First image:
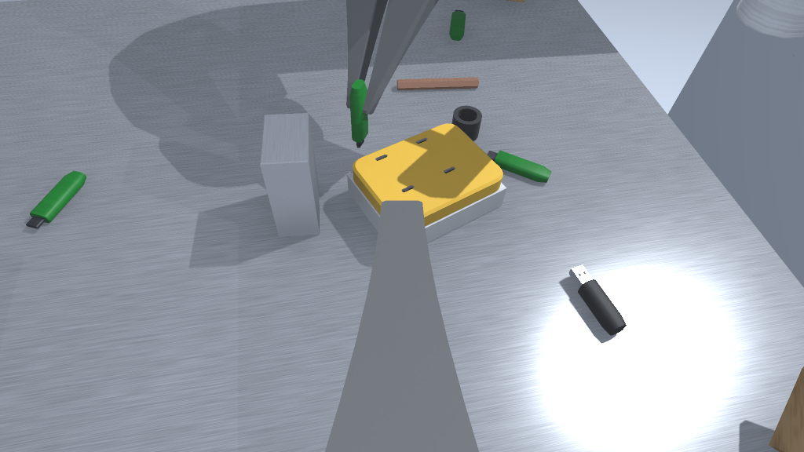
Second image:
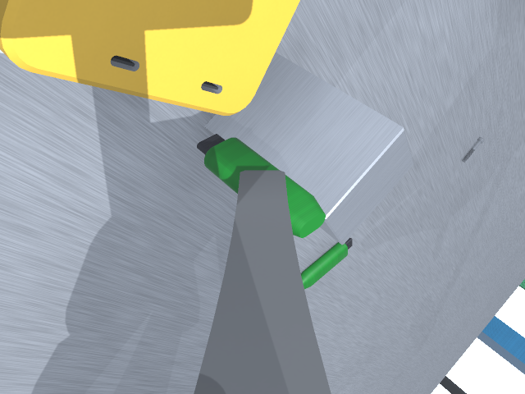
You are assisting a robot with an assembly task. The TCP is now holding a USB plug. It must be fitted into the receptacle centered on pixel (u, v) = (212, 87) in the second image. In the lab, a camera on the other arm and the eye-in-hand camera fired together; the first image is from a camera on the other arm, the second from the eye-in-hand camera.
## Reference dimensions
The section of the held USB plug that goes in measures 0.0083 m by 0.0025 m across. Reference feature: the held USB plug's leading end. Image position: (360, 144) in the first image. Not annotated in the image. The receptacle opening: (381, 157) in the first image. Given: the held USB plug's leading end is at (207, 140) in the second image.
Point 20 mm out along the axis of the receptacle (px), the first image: (381, 133)
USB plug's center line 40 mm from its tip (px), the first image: (358, 93)
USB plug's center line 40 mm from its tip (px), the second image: (296, 212)
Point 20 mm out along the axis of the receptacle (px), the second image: (256, 119)
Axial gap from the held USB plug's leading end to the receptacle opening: 1 mm
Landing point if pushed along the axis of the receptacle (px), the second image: (204, 138)
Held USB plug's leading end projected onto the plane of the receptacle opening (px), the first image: (360, 145)
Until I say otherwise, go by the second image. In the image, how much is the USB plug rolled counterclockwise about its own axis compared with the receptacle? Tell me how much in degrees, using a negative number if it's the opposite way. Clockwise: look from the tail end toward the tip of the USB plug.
35.3
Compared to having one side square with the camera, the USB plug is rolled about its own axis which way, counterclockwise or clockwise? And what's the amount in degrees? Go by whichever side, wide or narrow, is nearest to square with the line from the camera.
Clockwise, 34.5 degrees
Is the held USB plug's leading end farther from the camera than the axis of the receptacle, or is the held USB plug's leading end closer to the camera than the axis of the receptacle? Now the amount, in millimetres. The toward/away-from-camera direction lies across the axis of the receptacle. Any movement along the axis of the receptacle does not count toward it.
Farther, 11 mm
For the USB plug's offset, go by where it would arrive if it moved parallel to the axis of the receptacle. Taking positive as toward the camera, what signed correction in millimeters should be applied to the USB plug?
+11 mm
